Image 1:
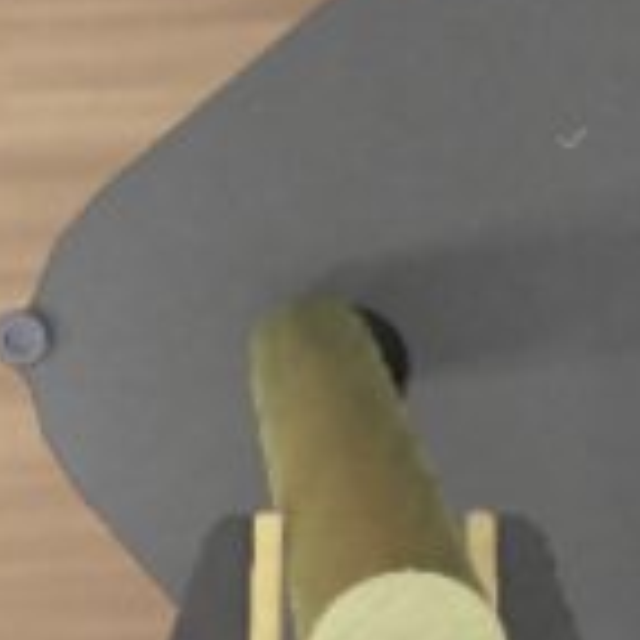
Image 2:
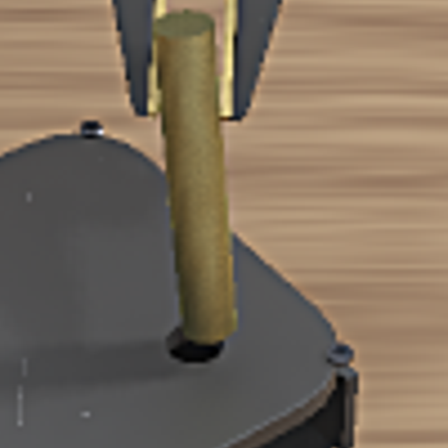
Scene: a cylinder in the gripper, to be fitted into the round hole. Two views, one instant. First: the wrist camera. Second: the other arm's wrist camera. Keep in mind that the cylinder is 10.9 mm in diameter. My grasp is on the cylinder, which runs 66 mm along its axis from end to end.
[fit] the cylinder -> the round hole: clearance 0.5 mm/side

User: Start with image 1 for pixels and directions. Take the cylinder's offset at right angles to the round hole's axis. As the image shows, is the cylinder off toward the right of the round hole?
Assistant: No
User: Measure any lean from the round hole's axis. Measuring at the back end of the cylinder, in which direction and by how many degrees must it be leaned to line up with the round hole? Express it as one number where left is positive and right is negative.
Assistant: +3.8°
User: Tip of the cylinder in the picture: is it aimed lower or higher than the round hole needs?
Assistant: higher
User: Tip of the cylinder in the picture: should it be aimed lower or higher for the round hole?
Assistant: lower
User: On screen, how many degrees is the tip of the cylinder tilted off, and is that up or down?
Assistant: 7.2°, up
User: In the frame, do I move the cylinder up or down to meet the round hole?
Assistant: down
